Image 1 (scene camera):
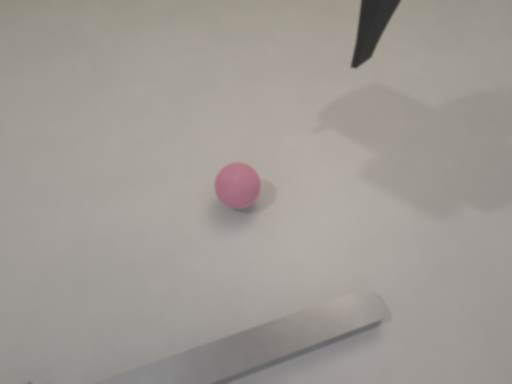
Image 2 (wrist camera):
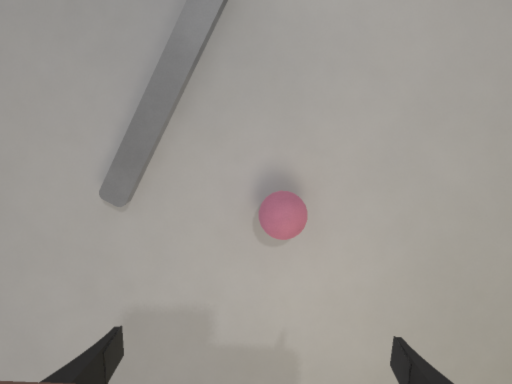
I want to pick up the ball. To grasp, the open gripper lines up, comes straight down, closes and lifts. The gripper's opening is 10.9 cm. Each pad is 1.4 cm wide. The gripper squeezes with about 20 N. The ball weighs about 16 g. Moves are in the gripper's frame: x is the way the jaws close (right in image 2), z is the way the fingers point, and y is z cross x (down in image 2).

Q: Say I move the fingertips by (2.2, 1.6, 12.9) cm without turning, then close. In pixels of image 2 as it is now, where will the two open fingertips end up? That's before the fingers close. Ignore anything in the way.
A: (218, 252) and (358, 257)

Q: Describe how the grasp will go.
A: The fingers miss it, and close on air.

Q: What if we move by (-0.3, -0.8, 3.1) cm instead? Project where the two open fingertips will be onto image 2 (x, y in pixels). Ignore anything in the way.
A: (141, 285) and (363, 293)

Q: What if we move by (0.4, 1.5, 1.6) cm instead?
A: (147, 346) and (383, 355)
